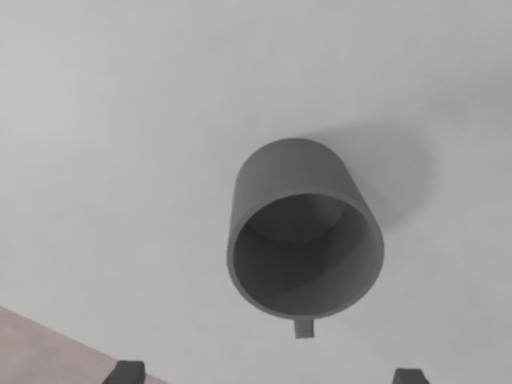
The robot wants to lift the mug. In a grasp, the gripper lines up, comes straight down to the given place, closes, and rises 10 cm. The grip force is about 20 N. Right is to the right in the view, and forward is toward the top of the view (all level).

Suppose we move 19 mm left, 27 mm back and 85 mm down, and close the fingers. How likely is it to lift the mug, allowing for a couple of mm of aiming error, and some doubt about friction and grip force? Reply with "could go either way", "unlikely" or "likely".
unlikely

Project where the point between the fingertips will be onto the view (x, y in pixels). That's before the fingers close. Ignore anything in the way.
[227, 275]

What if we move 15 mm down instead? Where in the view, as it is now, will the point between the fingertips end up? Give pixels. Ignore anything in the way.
[268, 334]
